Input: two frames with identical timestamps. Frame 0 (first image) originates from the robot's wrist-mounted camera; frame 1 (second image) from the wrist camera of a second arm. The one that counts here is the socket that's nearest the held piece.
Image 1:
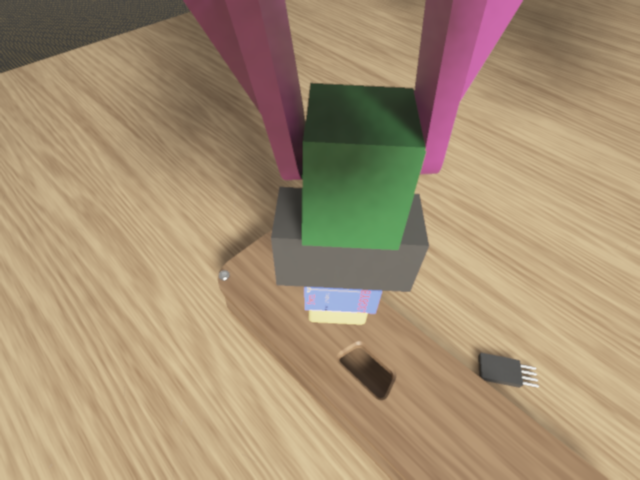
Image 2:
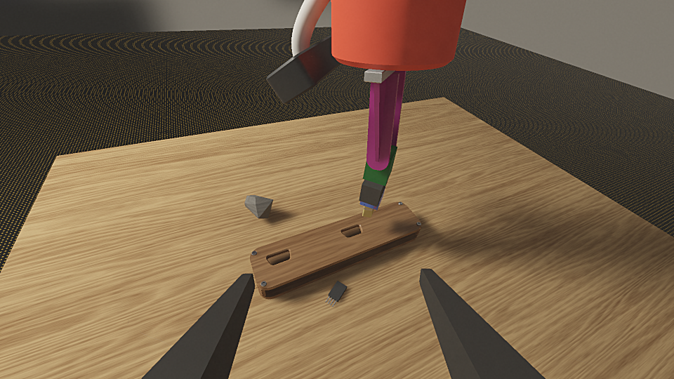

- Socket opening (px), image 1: (368,367)
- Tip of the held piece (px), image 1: (336,311)
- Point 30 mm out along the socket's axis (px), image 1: (377,335)
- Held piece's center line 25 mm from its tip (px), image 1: (342,272)
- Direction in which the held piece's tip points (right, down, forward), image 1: [-0.03, 0.63, 0.77]
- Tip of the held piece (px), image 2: (369,211)
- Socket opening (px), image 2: (352,231)
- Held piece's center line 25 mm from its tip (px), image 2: (372,194)
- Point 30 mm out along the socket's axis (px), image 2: (355,212)
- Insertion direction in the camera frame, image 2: [-0.07, 0.75, 0.66]
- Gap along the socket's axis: 23.4 mm
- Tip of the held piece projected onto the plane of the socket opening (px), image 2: (366,225)
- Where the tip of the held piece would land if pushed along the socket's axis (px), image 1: (334,338)
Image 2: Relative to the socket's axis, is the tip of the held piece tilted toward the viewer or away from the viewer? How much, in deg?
1.6° away
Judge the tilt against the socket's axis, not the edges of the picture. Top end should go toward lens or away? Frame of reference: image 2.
away
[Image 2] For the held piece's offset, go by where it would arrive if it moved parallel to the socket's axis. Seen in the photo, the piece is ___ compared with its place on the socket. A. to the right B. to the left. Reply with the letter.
A
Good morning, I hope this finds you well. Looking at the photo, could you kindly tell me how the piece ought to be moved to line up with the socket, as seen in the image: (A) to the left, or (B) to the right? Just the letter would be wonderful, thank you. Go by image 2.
A
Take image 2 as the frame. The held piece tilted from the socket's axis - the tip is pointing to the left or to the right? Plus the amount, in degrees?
1.3° left
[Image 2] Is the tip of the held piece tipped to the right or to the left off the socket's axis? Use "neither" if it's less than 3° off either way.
neither
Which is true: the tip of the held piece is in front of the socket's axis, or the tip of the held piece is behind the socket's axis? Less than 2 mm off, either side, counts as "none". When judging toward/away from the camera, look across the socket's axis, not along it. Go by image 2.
Behind
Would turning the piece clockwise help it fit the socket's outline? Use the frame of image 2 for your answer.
Yes.
